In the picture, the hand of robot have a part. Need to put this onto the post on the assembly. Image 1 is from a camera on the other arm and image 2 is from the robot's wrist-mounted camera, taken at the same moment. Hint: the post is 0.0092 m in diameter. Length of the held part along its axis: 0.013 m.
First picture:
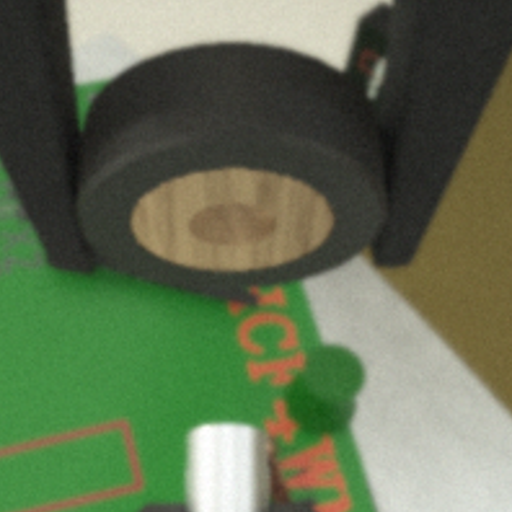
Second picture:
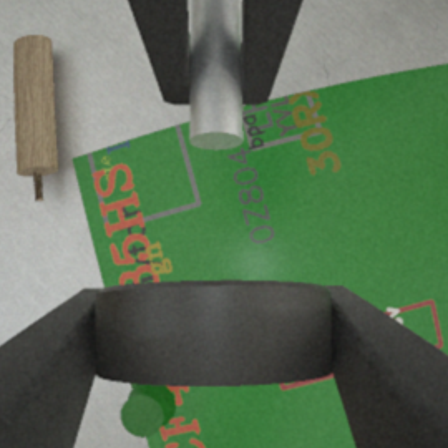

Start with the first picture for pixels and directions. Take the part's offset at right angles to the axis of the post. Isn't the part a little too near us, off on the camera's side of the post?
Yes
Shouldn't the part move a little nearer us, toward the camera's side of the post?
No
